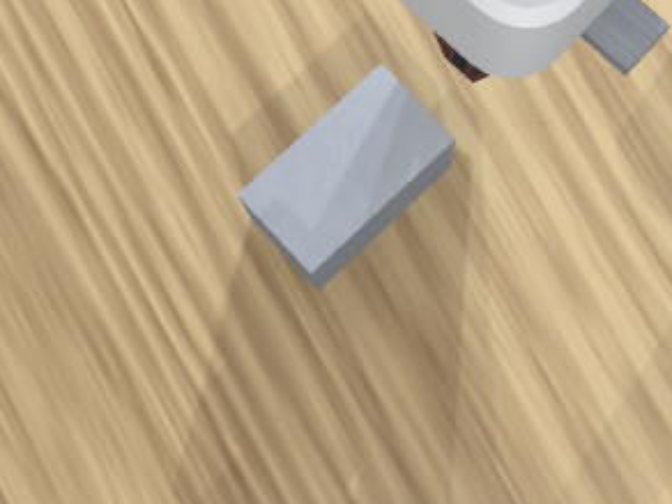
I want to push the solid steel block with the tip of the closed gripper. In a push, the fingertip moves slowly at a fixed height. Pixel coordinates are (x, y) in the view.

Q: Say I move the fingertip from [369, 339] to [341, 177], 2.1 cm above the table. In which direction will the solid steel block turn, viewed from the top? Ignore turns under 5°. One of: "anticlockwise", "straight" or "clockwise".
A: clockwise
